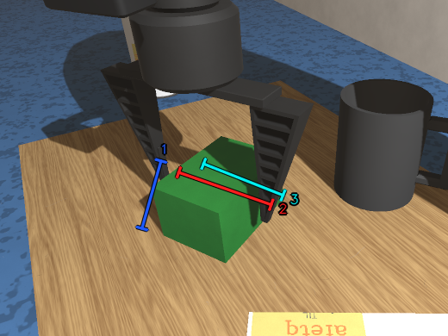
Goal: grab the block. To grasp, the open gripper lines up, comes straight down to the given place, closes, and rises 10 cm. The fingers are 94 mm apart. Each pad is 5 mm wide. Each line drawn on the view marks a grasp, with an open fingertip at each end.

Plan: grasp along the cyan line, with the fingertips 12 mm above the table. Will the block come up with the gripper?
Yes
